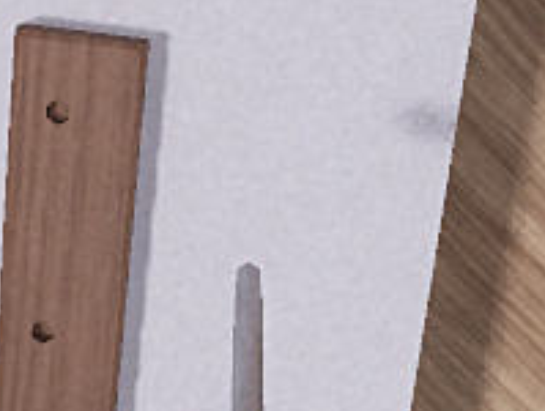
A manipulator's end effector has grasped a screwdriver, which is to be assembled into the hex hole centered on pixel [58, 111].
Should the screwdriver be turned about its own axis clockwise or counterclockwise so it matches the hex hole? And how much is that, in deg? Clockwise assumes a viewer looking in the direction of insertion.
Unclear from this view: probably between 33 degrees clockwise and 3 degrees clockwise. A closer look or another angle would help.
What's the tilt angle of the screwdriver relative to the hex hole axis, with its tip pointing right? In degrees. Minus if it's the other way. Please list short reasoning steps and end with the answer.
Tip at (248, 274)
30 mm back along its center line: (247, 359)
If it were straight, that would be at (255, 325)
The difference has a component of 7.2 px left
At about 7.91 px/mm, that's 7.2 / 7.91 = 0.9 mm
Its tail end leans asin(0.9 / 30) = 2° that way, so its tip points right
Answer: 2
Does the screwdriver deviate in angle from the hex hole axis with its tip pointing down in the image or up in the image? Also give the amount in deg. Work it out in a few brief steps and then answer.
Tip at (248, 274)
30 mm back along its center line: (247, 359)
If it were straight, that would be at (255, 325)
The difference has a component of 34.7 px down in the image
At about 7.83 px/mm, that's 34.7 / 7.83 = 4.4 mm
Its tail end leans asin(4.4 / 30) = 8° that way, so its tip points up in the image
Answer: Up, 8 degrees
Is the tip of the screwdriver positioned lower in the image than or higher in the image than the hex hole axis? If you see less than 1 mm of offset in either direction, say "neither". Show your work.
Tip at (248, 274), hex hole at (58, 111)
Gap along the axis ≈ 87.0 mm
Pushed straight in, it lands at (236, 176)
Its miss has a component of 65.0 px down in the image
Scale that way ≈ 5.62 px/mm
Offset = 65.0 / 5.62 = 11.6 mm
Answer: Lower
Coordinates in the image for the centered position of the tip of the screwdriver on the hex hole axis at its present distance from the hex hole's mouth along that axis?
(12, 192)
